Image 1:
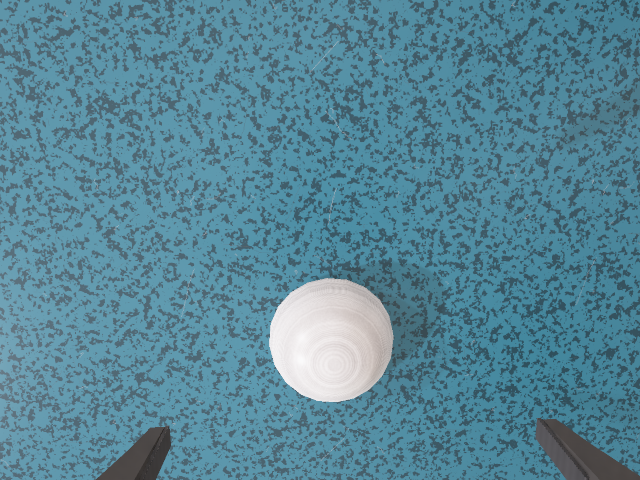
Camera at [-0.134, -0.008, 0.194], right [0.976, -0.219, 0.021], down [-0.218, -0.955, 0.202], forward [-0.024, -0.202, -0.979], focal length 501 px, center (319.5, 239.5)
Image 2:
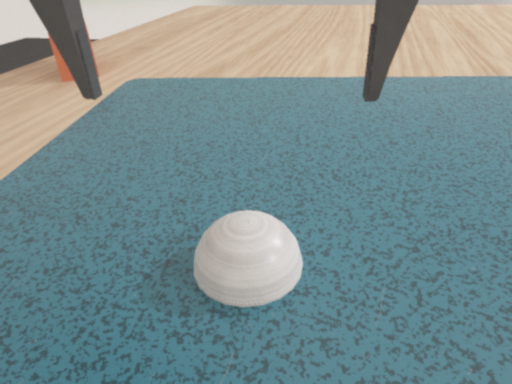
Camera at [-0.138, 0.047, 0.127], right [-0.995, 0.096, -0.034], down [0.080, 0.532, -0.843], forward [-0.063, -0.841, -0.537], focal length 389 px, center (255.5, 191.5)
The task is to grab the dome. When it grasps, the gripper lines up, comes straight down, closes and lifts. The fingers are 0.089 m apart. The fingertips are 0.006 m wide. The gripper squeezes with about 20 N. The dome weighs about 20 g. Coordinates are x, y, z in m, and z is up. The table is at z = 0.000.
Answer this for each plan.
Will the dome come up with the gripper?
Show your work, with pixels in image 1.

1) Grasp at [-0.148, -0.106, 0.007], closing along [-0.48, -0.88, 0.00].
Open fingertips: [299, 478] and [360, 283]
Their height above the table: 0.007 m
Way in: clear.
The fingers overlap it by 0.019 m from their tips.
Width at the pads: 0.048 m
Once gripped, the pads press on it about 15° from head-on.
Weight: about 20 g
Center of mass: [332, 347], 0.004 m horizontally from the middle of where it's gripped
The pads can hold that.
Answer: Yes
